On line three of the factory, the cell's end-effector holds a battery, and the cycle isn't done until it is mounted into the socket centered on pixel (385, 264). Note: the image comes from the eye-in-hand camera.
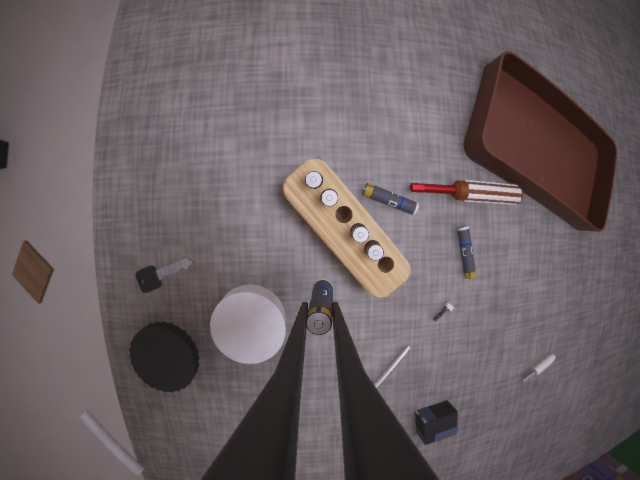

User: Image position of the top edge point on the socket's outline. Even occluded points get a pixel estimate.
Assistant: (386, 256)
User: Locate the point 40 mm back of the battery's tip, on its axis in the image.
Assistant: (319, 319)
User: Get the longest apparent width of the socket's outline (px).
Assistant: 17 px
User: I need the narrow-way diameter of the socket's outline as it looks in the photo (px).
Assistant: 16 px
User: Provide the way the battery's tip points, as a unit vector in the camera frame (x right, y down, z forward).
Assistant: [0.05, -0.18, 0.98]
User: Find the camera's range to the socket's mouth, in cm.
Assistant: 22.1 cm
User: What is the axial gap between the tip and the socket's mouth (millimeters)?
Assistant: 48 mm
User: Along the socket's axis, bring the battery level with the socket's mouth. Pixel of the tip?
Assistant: (323, 266)
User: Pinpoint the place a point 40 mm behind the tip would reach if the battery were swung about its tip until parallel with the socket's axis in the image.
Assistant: (322, 318)
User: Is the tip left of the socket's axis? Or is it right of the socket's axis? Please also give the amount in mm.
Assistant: left, 42 mm
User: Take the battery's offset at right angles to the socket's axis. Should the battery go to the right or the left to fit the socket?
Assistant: It should go to the right.
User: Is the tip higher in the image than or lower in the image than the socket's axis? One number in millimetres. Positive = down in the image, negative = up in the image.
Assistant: 1
